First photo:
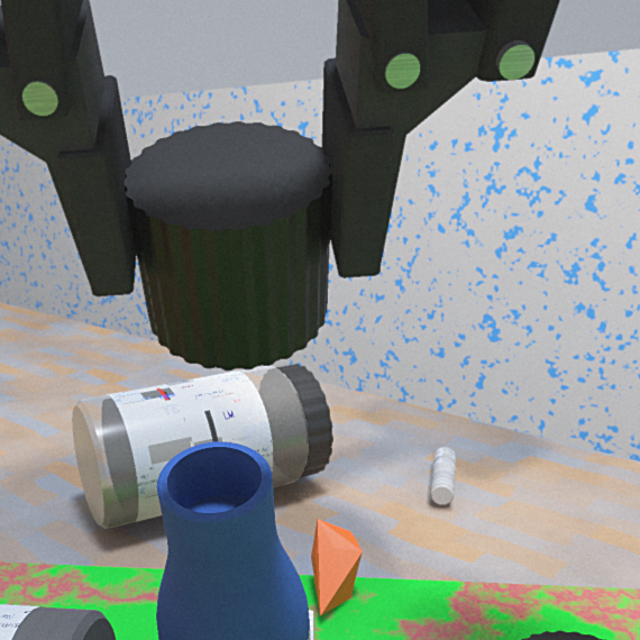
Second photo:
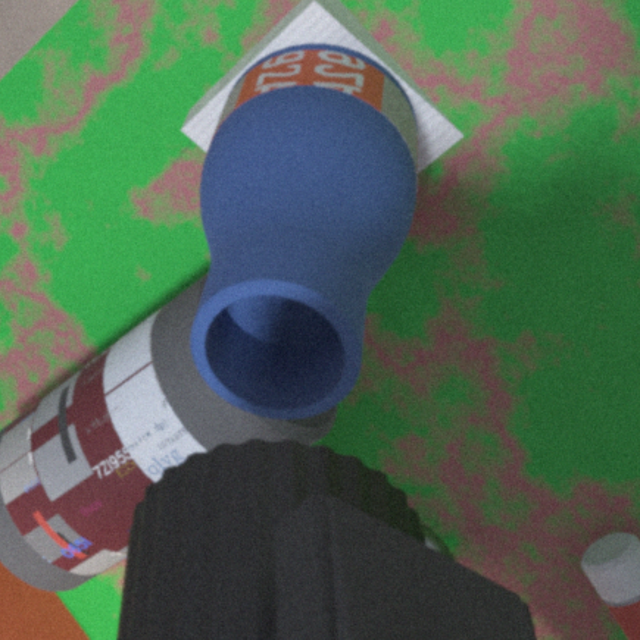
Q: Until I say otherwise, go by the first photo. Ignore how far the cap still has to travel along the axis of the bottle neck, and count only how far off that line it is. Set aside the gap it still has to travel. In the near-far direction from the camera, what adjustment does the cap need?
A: Move it farther from the camera.

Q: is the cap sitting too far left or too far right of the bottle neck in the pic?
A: too far right

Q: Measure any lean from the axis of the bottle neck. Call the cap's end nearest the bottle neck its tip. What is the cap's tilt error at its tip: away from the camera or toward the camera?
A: The tip is off by 8.7° away from the camera.

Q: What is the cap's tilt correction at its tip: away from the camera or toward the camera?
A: The tip needs 8.7° toward the camera.

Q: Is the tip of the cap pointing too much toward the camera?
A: No
